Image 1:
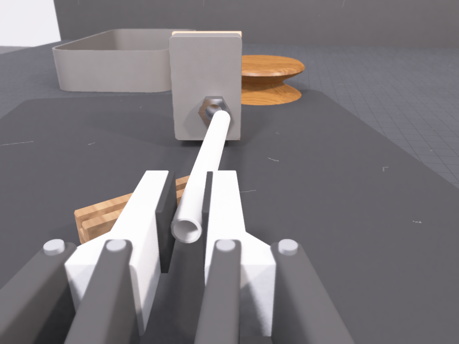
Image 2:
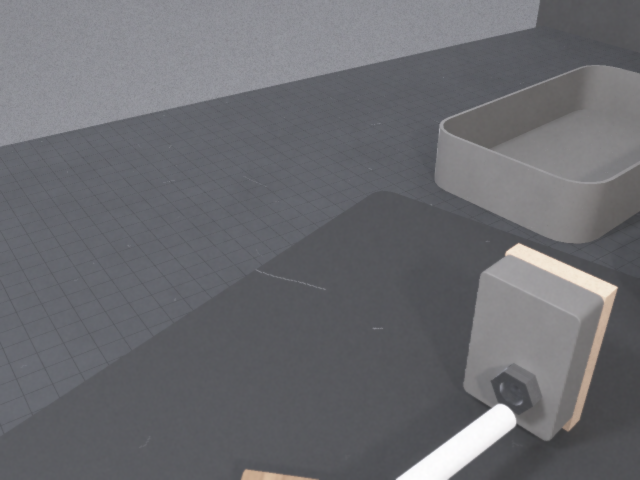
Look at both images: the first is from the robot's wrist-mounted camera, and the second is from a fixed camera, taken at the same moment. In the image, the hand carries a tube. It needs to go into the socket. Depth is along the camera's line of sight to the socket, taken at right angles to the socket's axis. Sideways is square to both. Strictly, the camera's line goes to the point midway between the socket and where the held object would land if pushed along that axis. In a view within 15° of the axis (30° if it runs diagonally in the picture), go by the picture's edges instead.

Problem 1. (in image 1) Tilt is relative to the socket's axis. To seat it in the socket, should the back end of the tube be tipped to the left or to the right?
right
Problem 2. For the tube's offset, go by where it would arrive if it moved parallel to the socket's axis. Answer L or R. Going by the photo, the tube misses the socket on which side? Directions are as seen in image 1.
R
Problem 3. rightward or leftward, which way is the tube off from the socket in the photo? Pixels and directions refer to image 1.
rightward
